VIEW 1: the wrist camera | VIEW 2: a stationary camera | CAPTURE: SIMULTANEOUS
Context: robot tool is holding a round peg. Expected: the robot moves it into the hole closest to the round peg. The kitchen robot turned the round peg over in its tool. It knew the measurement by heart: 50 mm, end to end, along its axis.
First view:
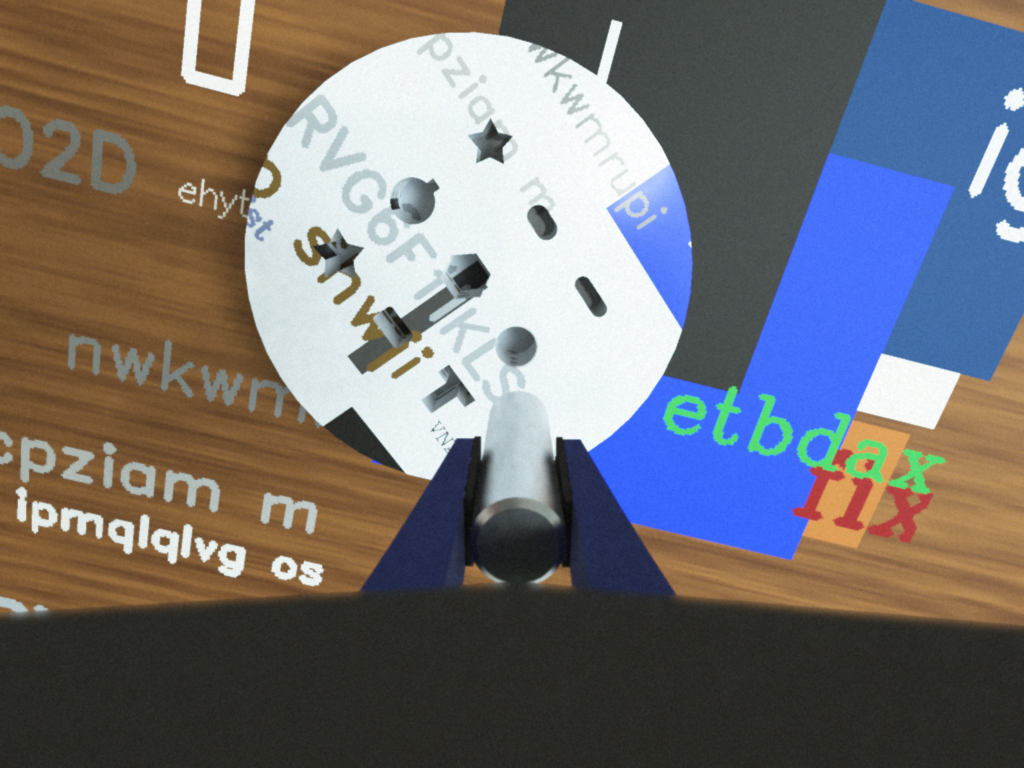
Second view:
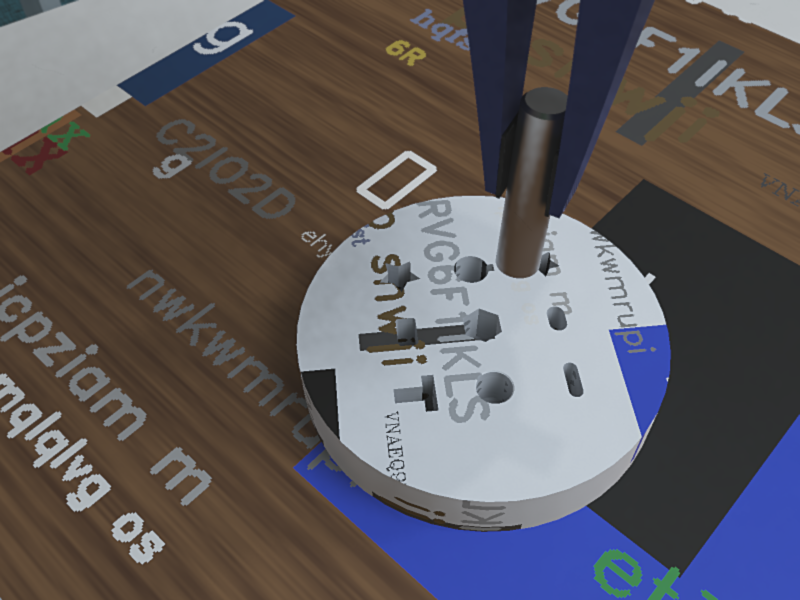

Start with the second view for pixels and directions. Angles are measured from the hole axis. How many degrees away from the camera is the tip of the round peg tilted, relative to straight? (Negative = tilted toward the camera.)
-4°
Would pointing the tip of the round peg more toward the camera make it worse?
Yes
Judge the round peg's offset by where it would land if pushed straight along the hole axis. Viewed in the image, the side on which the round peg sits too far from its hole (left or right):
Right
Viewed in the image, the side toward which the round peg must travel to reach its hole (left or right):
Left
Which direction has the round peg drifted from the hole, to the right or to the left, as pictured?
It has drifted to the right.
